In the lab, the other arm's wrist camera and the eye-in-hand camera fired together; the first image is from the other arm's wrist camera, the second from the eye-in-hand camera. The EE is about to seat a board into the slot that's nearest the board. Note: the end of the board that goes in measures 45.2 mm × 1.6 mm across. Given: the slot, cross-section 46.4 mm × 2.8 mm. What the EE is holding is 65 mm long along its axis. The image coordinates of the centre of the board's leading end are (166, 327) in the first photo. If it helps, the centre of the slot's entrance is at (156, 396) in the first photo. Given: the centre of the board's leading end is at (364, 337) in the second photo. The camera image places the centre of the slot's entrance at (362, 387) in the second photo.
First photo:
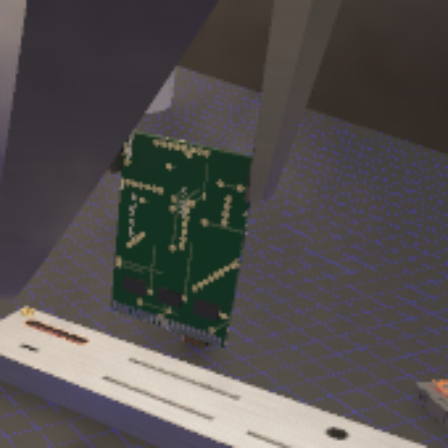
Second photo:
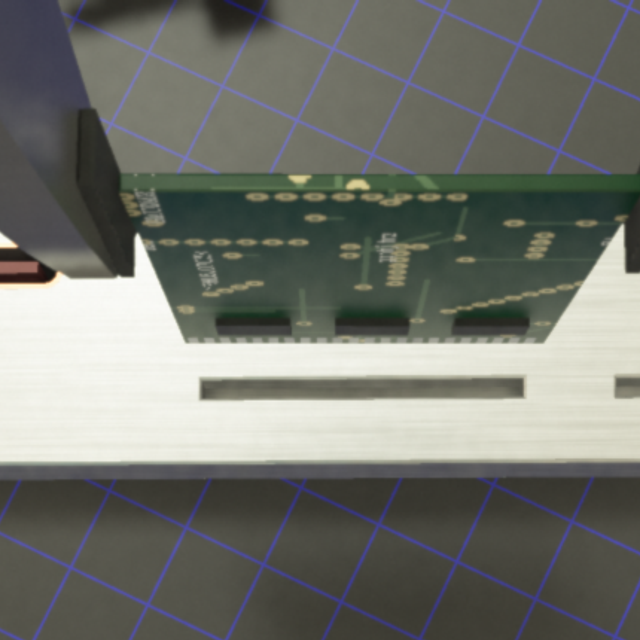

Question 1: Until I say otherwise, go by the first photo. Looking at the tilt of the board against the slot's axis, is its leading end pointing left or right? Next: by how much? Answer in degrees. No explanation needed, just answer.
right, 1 deg
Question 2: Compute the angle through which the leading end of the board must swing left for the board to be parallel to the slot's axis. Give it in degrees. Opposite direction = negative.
+1
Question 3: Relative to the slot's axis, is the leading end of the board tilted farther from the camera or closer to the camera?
farther
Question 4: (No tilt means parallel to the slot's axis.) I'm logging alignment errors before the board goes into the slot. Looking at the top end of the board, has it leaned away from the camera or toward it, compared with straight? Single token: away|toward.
toward
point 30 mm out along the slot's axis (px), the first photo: (166, 324)
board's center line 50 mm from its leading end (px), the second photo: (376, 230)
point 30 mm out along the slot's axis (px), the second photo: (363, 333)
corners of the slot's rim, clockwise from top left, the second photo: (201, 379), (523, 377), (524, 396), (201, 398)
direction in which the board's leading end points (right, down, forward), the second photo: [0.00, 0.08, 1.00]
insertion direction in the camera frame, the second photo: [0.02, 0.13, 0.99]
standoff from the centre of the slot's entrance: 28.9 mm
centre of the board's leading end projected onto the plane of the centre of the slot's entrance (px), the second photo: (363, 389)
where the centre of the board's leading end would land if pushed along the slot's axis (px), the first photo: (156, 397)
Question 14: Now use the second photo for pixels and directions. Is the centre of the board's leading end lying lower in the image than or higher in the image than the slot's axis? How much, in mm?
lower, 0.2 mm
